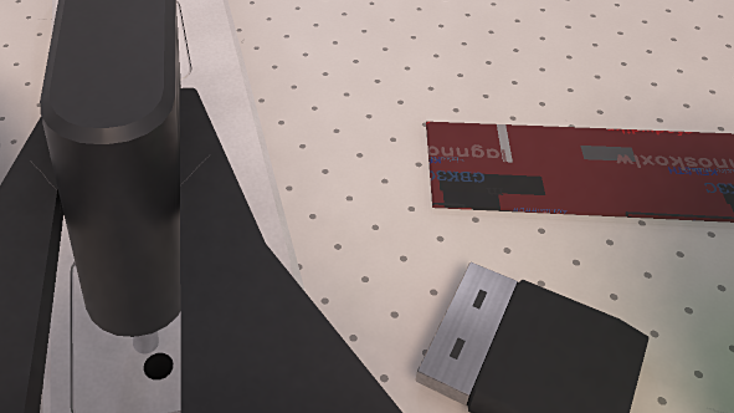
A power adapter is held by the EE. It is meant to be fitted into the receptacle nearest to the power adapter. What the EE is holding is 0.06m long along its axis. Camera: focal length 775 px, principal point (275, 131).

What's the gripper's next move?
Tilt the power adapter's top 4° left and 2° away from the camera, pivoting on its leading end. Twist it 6° counterclockwise, as seen from its top. Then slide it straight in.
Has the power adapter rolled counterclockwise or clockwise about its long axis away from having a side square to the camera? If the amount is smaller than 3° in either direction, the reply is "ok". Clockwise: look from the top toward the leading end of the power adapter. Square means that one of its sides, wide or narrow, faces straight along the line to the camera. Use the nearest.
clockwise
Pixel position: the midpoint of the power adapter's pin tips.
(147, 295)
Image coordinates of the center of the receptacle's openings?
(154, 320)
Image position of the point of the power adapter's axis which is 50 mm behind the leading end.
(120, 82)
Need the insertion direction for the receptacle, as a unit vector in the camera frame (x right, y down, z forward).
[0.03, 0.72, 0.69]
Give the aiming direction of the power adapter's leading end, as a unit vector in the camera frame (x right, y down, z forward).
[-0.05, 0.71, 0.70]
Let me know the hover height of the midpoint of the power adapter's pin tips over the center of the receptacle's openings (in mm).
8.8 mm
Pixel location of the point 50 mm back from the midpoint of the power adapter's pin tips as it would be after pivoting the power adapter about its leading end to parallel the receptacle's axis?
(94, 78)
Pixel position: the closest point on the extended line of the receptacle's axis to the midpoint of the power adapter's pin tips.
(147, 293)
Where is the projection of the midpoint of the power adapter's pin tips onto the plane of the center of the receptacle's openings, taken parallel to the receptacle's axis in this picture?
(154, 322)
